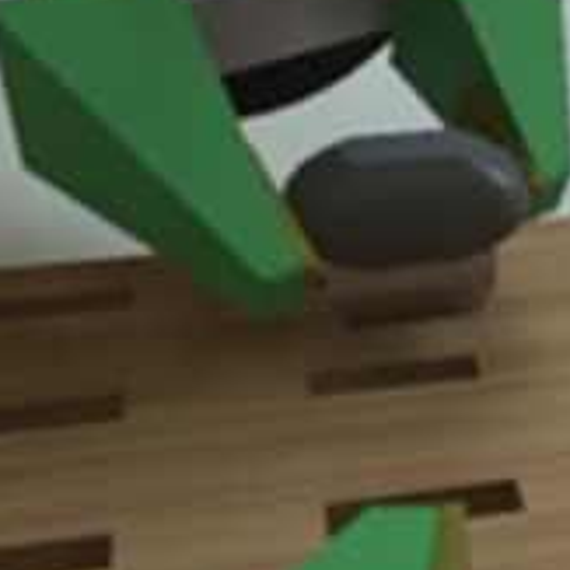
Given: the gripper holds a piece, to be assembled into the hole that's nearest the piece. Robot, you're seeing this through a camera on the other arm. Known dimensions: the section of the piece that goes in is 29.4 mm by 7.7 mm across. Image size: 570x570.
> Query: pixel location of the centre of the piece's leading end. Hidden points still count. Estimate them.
(410, 311)
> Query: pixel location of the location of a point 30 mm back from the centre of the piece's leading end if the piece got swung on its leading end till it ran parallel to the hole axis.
(402, 156)
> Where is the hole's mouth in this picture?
(393, 375)
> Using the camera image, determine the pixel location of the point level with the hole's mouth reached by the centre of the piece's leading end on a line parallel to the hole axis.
(412, 344)
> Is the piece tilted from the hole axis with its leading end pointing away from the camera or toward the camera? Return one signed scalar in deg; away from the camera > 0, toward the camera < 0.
+7
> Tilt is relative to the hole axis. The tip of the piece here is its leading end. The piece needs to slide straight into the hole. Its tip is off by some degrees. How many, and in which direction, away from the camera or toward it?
7 degrees, away from the camera.
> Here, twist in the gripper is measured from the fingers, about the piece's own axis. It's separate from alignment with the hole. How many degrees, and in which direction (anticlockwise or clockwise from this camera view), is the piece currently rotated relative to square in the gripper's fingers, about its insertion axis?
20°, clockwise
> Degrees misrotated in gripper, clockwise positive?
+20°
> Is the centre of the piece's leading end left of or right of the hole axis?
Right
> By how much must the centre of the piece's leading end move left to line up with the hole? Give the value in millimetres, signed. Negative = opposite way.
+4
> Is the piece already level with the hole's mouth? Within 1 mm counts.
No
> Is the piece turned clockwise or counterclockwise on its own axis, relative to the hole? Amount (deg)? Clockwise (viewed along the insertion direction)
0 deg
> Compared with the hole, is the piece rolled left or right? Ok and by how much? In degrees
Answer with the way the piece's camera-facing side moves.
0 deg
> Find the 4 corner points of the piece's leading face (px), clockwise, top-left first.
(345, 308), (470, 295), (476, 315), (348, 328)
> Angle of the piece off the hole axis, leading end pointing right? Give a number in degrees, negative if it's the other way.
0
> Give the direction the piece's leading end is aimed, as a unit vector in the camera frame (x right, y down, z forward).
[-0.05, 0.74, 0.67]
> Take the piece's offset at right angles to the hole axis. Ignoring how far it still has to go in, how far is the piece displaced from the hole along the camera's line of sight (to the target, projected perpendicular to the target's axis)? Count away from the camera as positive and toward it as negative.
+9 mm
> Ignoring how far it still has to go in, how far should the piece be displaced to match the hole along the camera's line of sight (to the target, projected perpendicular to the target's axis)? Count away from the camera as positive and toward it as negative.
-9 mm
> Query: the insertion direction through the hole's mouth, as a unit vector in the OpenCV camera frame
[-0.02, 0.82, 0.57]
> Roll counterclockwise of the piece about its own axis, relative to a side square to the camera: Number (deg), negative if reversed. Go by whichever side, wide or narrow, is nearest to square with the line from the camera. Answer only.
+7
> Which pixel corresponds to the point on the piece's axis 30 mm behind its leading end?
(404, 167)
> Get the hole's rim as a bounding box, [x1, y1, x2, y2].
[305, 353, 481, 398]
